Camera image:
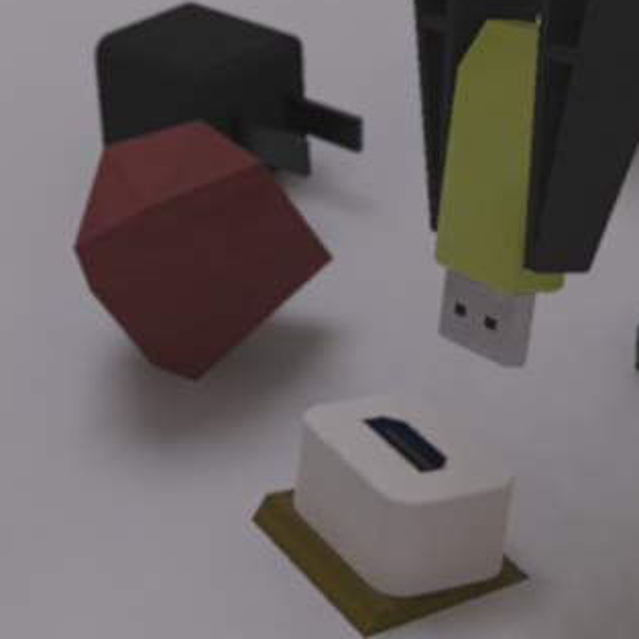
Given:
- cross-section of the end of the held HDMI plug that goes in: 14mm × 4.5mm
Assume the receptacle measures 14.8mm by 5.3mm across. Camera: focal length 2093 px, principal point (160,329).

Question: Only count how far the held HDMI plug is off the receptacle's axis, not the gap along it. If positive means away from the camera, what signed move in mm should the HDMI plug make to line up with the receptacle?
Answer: +14.0 mm
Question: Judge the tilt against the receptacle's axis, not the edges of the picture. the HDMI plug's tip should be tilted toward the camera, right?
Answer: no
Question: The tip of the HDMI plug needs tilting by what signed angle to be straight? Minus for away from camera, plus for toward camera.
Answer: -11°
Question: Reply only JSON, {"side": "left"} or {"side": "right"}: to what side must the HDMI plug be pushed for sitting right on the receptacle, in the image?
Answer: {"side": "left"}
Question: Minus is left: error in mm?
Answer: 7.9 mm
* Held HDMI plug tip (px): (486,351)
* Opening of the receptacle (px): (408,443)
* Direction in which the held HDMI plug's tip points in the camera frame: [-0.09, 0.96, 0.25]
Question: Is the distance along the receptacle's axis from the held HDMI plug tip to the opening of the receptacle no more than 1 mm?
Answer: No
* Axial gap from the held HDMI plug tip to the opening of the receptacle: 21.1 mm
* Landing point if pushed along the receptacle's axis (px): (464,505)
